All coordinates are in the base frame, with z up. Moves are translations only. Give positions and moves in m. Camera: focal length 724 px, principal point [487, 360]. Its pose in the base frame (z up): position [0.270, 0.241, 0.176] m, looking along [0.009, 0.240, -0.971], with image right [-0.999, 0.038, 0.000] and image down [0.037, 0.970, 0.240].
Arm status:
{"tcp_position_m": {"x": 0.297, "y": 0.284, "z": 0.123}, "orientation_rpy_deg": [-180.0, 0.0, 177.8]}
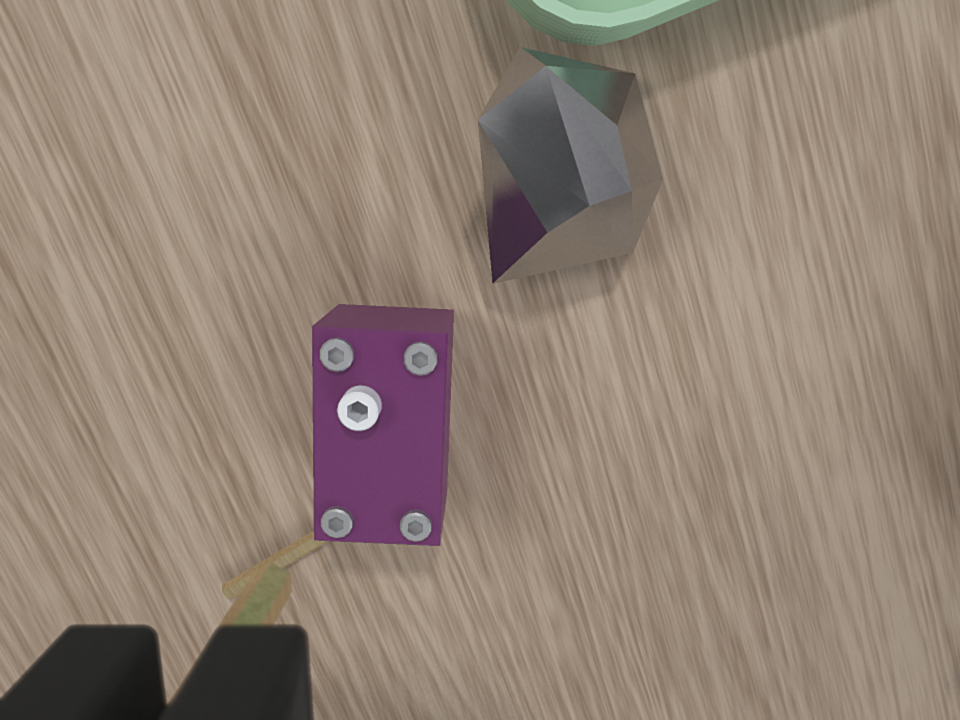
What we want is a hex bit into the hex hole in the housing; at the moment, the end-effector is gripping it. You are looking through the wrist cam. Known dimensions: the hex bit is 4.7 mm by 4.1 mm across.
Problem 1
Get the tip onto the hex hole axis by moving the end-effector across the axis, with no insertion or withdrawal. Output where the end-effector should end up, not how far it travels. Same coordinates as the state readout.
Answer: {"x": 0.300, "y": 0.287, "z": 0.123}

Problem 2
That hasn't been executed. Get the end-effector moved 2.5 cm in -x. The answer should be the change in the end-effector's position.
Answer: {"x": -0.025, "y": 0.000, "z": 0.000}
